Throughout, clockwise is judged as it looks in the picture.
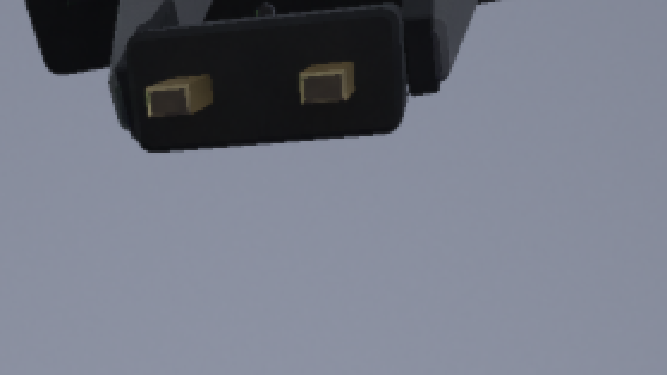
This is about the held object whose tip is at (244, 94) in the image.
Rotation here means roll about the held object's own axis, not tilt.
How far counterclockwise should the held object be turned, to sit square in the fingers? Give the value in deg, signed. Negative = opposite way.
4
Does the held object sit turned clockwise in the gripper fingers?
yes
